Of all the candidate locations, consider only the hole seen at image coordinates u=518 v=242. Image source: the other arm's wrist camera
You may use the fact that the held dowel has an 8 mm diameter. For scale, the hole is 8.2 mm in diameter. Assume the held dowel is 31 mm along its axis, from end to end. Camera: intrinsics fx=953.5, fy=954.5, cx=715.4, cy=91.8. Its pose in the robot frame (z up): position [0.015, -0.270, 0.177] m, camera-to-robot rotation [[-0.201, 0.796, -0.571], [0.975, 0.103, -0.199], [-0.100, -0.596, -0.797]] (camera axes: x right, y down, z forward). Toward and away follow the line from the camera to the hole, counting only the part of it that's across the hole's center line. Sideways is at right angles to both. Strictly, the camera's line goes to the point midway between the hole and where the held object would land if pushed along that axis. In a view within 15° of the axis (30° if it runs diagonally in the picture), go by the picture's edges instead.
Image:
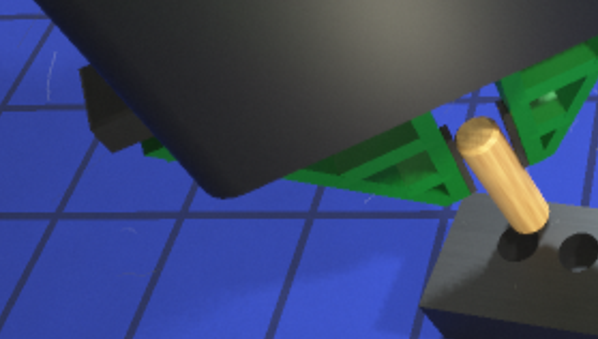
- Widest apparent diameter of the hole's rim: 43 px
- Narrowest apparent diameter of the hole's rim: 35 px
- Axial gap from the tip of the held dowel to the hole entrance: 1 mm
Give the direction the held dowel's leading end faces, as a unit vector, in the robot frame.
[-0.04, 0.04, -1.00]
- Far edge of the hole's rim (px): (510, 227)
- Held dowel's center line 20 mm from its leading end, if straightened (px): (502, 162)
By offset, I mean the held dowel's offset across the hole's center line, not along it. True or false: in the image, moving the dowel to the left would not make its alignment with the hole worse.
True
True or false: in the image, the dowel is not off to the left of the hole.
True
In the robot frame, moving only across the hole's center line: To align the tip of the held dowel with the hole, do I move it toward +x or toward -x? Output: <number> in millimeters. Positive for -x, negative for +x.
-6
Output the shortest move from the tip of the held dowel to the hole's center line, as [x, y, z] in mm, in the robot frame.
[5.6, -0.8, 0.0]
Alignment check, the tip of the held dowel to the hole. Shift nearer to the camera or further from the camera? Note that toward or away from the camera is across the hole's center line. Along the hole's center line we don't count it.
Nearer
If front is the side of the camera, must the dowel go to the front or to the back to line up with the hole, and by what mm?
To the front, 4 mm.
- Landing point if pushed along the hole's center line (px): (531, 218)
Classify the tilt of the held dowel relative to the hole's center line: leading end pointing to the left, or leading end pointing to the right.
Right
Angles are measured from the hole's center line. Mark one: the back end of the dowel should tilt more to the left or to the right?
right
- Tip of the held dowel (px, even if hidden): (530, 216)
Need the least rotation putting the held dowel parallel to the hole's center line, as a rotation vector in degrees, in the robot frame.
[-3, -2, 0]
